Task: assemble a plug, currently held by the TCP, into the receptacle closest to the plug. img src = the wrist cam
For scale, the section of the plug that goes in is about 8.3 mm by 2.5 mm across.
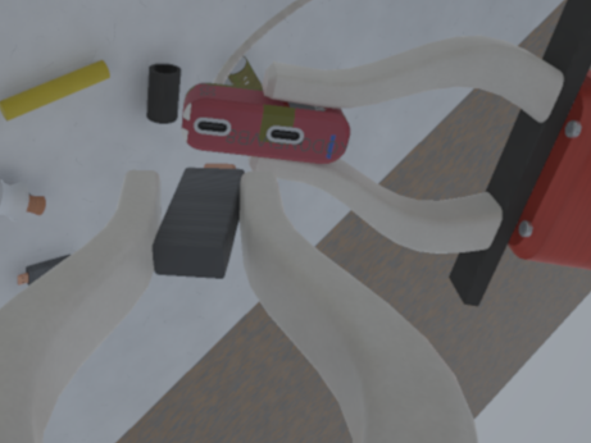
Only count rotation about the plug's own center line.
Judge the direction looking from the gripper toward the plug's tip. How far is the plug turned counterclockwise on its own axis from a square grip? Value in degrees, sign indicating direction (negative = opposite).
4.7
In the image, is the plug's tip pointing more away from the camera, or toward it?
Away
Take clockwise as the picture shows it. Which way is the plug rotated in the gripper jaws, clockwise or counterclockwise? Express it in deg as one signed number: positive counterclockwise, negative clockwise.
4.7
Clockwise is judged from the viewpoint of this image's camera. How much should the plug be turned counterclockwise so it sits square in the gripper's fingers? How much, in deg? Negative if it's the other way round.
-4.7
